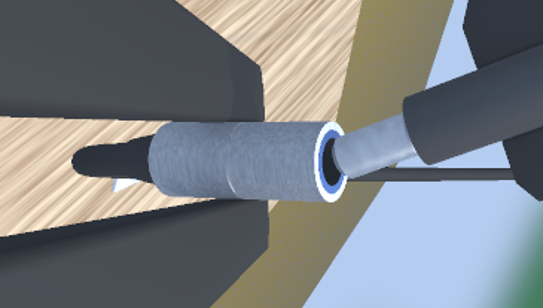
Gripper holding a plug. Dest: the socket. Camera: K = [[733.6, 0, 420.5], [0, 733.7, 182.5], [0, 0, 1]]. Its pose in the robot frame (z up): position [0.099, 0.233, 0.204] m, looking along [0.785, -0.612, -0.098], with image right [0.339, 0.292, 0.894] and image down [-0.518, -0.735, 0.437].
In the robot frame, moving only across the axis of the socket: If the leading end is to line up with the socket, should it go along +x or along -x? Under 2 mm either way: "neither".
neither
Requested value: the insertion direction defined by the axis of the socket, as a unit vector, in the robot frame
[-0.06, -0.45, -0.89]
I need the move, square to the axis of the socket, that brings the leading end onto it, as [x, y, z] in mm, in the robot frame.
[-0.1, -0.2, 0.1]
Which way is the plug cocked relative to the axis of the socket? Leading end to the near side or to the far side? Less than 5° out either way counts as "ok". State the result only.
ok
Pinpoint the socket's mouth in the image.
[332, 161]
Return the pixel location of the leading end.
[339, 159]
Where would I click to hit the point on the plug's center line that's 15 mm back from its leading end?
[449, 120]
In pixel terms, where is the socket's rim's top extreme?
[332, 137]
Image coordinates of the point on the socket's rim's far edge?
[342, 162]
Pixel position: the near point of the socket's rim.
[321, 161]
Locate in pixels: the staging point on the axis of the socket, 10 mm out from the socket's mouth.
[407, 163]
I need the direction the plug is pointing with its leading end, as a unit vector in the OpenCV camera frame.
[-0.90, 0.31, 0.31]
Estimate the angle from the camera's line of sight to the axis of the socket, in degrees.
65
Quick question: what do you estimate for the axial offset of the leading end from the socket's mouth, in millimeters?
1.0
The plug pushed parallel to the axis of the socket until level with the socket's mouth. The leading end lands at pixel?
[332, 159]
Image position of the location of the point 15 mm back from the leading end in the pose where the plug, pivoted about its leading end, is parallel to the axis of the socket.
[455, 161]
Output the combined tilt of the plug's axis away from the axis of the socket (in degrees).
19
